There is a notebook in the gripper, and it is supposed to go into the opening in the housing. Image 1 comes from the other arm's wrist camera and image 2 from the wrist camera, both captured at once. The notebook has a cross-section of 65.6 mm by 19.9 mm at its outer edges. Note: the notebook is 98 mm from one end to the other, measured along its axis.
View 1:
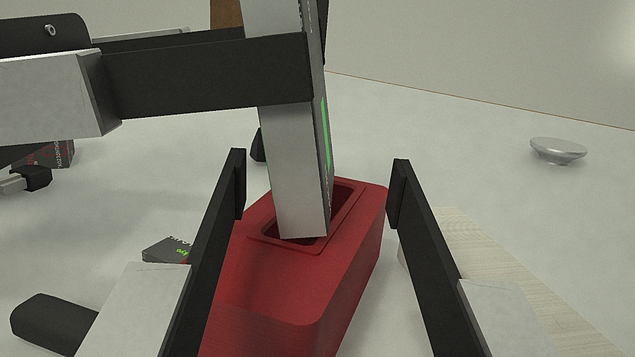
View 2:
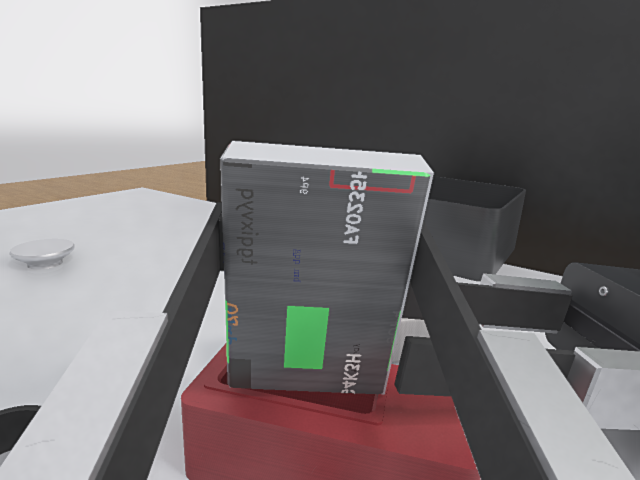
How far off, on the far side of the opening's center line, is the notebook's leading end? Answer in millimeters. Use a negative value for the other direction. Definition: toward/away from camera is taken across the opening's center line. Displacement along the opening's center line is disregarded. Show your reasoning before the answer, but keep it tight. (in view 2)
View 2: leading end at (306, 374), opening at (298, 380)
View 1: leading end at (310, 199), opening at (314, 206)
Let g be the gap along the axis, d the offset away from view 2's camera, and s the offset to the right in view 2
s ≈ 3.4 mm
In view 2 it looks 2.7 mm out along the axis: 0.8 g + 0.6 d - 0.01 s = 2.7
In view 1 it looks -2.1 mm across the axis (right is positive): 1.0 d - 0.05 s = -2.1
Solving: g = 4.9 mm, d = -1.9 mm
=> -1.9
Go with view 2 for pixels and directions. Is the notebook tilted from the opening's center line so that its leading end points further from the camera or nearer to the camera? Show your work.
Leading end at (306, 374)
50 mm back along its center line: (315, 278)
If it were straight, that would be at (311, 267)
The difference has a component of 9.4 px nearer to the camera
At about 0.99 px/mm, that's 9.4 / 0.99 = 9.5 mm
Its rear end leans asin(9.5 / 50) = 11° that way, so its leading end points further from the camera
=> further
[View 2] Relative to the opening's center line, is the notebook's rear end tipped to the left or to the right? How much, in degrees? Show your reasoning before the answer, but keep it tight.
Leading end at (306, 374)
50 mm back along its center line: (315, 278)
If it were straight, that would be at (311, 267)
The difference has a component of 4.2 px to the right
At about 2.58 px/mm, that's 4.2 / 2.58 = 1.6 mm
Its rear end leans asin(1.6 / 50) = 2° that way, so its leading end points to the left
=> right, 2°
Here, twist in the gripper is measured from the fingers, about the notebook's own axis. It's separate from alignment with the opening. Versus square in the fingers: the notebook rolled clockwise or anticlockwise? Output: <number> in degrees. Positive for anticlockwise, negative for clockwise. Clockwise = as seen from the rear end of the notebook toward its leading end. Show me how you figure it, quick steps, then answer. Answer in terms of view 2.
Across its leading end, its midline runs from (231, 370) to (380, 377)
Square in the fingers, that would run from (231, 370) to (380, 377)
So it's rolled about 0°
=> 0
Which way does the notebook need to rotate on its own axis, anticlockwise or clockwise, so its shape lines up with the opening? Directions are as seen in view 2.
clockwise
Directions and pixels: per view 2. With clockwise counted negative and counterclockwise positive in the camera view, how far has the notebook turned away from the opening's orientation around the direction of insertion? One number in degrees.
+16°
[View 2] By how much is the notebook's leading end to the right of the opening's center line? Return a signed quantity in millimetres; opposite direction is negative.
3.4
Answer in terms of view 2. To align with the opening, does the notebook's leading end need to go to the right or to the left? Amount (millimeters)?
left, 3.4 mm
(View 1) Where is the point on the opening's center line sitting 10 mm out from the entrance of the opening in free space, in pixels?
(316, 186)
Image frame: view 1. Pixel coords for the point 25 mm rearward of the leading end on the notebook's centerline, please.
(303, 147)
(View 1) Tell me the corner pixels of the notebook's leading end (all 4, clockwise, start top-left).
(298, 173), (332, 170), (326, 235), (280, 238)
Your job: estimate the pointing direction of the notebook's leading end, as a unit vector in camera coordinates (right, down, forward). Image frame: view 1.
[0.11, 0.91, 0.39]
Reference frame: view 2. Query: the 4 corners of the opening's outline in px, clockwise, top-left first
(238, 353), (377, 380), (371, 412), (217, 380)
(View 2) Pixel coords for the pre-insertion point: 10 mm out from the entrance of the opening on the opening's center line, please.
(299, 361)
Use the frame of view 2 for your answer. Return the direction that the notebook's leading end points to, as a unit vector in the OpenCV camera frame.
[-0.08, 0.88, 0.47]
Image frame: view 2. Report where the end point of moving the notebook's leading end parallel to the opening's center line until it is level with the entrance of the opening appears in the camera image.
(306, 383)
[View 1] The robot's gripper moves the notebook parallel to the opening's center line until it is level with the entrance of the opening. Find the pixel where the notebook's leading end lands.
(309, 209)
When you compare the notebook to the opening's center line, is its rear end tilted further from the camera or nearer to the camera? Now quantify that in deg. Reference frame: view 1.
nearer, 1°
